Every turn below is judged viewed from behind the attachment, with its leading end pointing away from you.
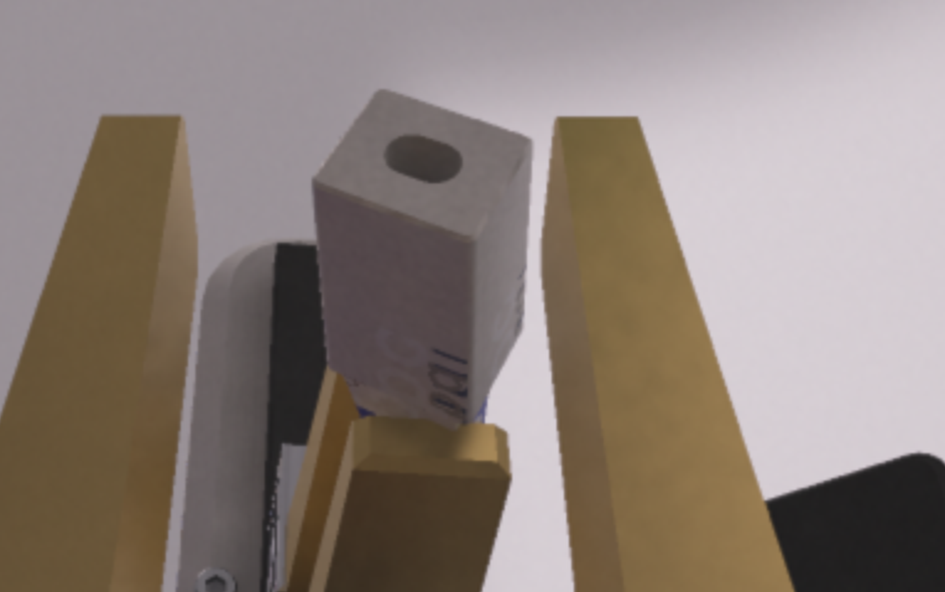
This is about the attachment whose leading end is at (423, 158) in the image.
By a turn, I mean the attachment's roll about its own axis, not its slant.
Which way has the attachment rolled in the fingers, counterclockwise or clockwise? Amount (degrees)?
Counterclockwise, 28.2°

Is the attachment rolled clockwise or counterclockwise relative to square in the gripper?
Counterclockwise
